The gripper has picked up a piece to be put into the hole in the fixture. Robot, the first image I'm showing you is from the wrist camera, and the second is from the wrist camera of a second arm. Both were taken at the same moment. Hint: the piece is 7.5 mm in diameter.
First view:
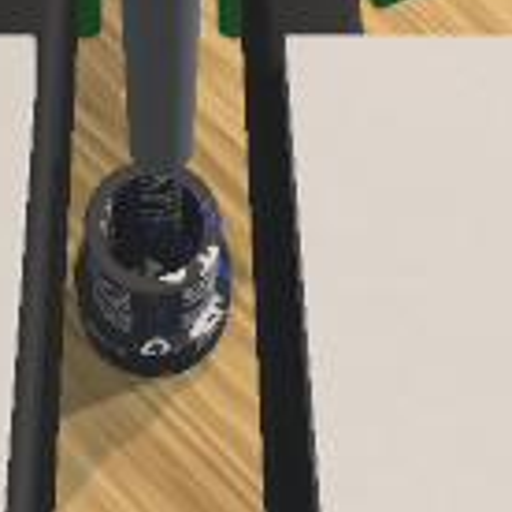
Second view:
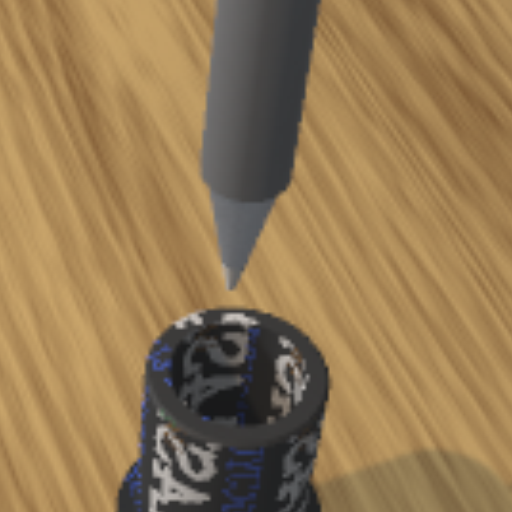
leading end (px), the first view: [161, 179]
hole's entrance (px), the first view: [152, 225]
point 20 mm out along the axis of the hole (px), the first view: [152, 176]
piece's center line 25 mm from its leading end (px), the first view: [161, 110]
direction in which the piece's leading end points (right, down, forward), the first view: [0.00, 0.48, 0.88]
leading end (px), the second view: [230, 287]
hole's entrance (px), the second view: [237, 372]
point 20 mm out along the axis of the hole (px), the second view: [258, 217]
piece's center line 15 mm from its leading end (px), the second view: [247, 157]
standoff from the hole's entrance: 12.7 mm
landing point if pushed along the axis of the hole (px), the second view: [219, 382]
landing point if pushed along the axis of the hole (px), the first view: [161, 210]
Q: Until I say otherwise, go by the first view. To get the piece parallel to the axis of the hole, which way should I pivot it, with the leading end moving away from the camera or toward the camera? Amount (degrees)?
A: 1° toward
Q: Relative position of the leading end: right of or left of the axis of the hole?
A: right
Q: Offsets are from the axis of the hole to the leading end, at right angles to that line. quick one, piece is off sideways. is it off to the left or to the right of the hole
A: to the right
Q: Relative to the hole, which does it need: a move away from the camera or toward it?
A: toward
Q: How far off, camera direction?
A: 1.9 mm too far from the camera.
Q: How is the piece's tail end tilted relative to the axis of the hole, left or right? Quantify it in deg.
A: 0°
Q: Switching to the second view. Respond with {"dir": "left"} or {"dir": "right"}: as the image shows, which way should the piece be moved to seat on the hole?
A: {"dir": "right"}
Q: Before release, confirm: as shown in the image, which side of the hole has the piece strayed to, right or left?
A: Left
